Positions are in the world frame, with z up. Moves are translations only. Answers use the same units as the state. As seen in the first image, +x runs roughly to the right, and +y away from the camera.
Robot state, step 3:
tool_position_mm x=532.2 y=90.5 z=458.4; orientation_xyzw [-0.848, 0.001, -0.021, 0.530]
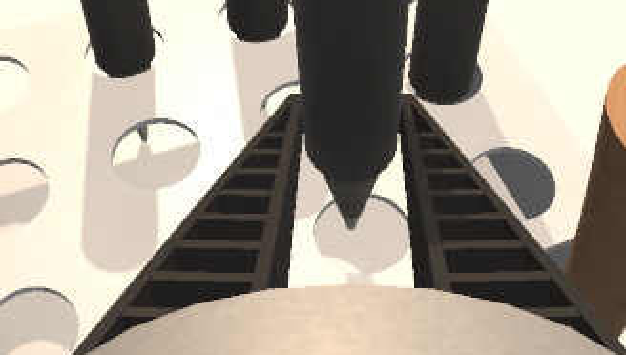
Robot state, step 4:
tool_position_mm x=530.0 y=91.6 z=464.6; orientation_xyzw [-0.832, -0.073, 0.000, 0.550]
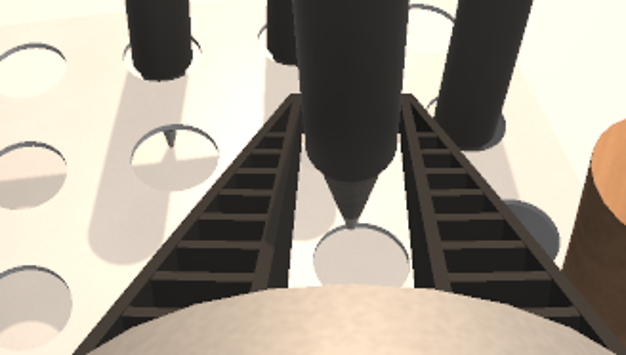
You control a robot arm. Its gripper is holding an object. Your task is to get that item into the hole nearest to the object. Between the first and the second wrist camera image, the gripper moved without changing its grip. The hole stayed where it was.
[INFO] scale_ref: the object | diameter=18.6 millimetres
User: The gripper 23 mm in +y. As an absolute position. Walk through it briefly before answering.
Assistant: Now at x=530.0 y=91.6 z=464.6
Move by x=0.0 y=23.0 z=0.0
x: 530.0 + 0.0 = 530.0
y: 91.6 + 23.0 = 114.6
z: 464.6 + 0.0 = 464.6
Answer: x=530.0 y=114.6 z=464.6
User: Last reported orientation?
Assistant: [-0.832, -0.073, 0.000, 0.550]
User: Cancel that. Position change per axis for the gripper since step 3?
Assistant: x=-2.2 y=1.1 z=6.2
